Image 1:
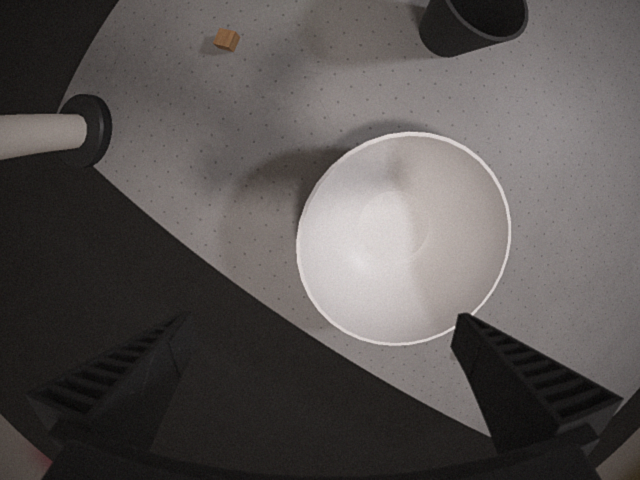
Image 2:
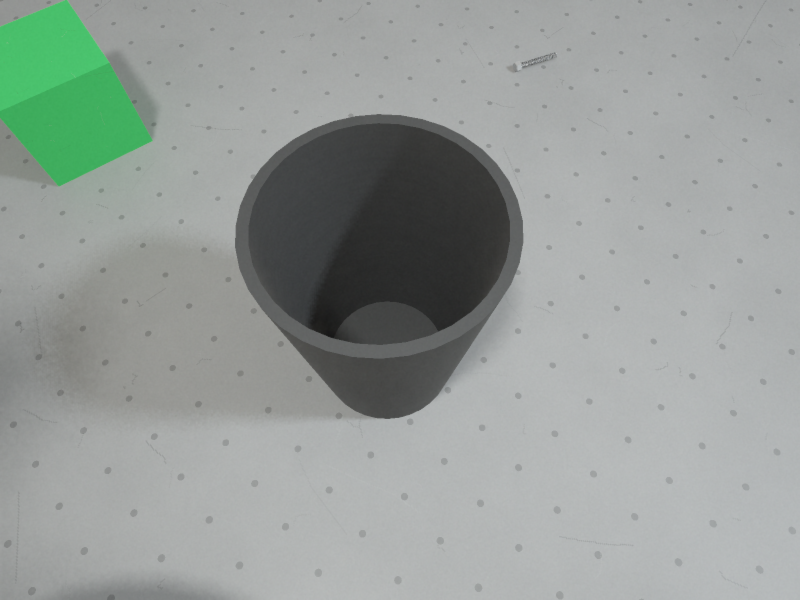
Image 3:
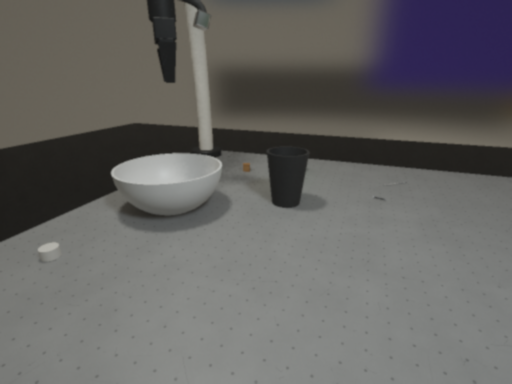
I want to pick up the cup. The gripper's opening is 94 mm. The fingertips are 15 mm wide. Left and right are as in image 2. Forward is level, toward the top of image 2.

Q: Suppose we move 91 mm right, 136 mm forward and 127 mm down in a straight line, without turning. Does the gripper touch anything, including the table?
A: Yes.
